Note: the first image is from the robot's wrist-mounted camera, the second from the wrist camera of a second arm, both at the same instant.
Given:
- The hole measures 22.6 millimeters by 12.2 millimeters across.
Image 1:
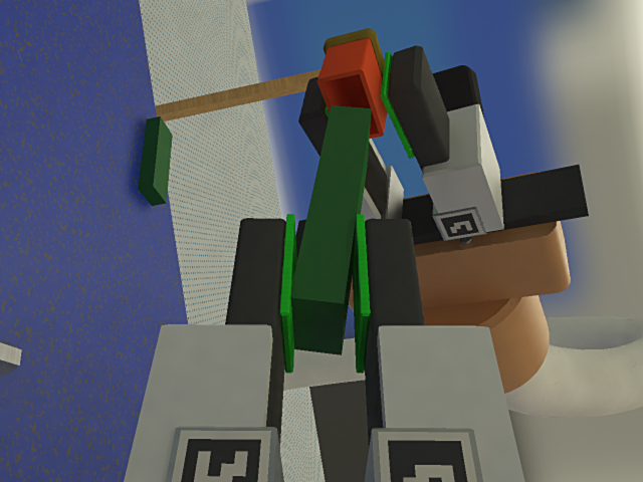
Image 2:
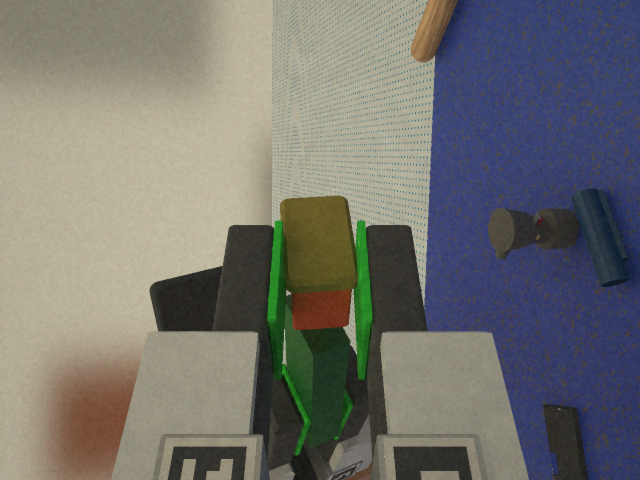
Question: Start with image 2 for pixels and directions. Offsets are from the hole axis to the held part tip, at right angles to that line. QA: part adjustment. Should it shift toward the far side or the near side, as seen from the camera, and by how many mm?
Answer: Far side, 2.3 mm
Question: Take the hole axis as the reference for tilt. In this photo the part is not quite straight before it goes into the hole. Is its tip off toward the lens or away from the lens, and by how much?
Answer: Away from the lens, 2°
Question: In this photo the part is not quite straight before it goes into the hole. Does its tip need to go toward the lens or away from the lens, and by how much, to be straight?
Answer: Toward the lens, 2°
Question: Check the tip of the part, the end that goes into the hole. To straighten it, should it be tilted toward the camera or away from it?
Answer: Toward the camera
